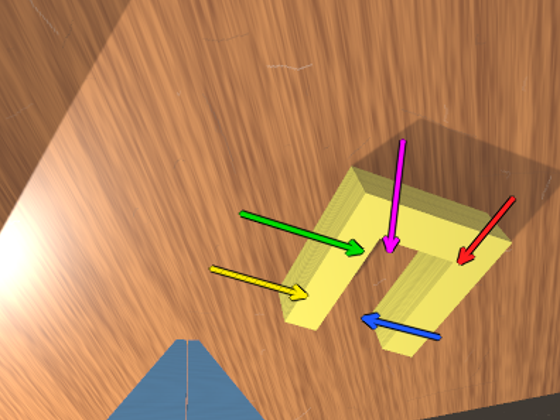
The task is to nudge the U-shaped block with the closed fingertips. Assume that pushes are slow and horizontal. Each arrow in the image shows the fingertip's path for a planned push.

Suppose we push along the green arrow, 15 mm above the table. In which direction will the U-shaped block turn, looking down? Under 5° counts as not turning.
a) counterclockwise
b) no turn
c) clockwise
b

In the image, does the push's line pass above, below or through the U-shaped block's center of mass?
Through it

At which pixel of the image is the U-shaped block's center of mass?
(390, 259)

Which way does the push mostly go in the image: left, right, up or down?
right

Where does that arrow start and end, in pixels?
From (242, 213) to (360, 251)
